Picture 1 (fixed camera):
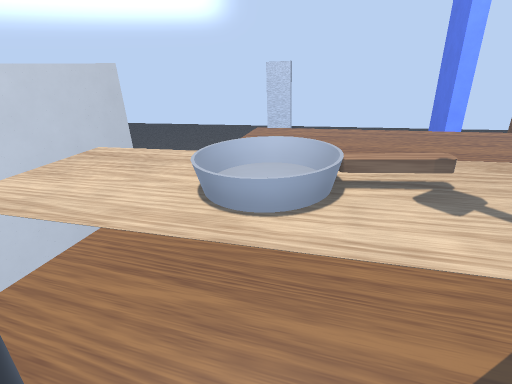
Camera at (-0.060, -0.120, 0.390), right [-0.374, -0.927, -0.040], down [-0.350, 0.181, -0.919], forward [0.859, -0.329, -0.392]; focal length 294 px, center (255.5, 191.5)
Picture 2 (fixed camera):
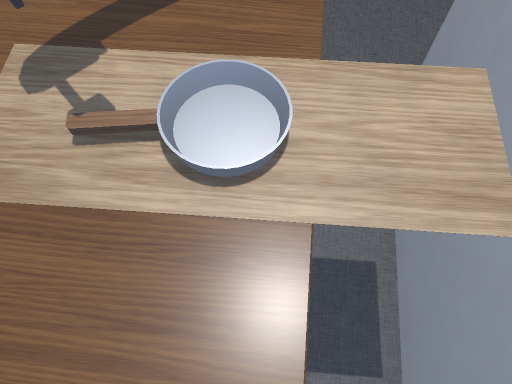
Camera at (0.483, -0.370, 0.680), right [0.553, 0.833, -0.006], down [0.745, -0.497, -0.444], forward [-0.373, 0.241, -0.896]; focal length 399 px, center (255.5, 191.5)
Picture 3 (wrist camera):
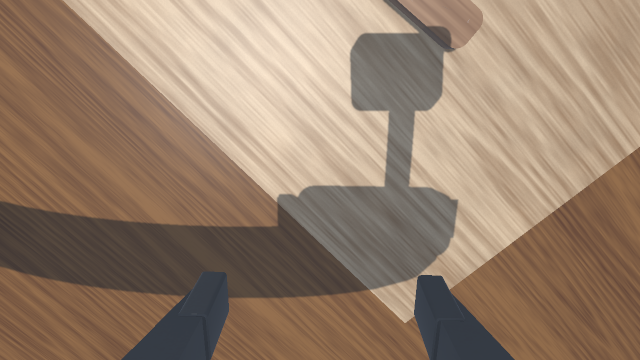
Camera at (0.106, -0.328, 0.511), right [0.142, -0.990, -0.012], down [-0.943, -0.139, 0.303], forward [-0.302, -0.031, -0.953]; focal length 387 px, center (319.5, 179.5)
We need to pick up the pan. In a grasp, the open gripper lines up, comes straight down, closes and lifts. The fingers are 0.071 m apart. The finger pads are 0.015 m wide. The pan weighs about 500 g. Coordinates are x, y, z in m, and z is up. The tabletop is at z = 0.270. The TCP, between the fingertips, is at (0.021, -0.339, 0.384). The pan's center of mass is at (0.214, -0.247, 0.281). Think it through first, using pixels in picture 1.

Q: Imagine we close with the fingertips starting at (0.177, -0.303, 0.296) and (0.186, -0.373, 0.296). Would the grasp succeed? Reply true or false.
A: Open fingertips: (338, 163) and (385, 151)
Their height above the table: 0.026 m
Way in: a finger hits the pan at (338, 157).
Answer: false
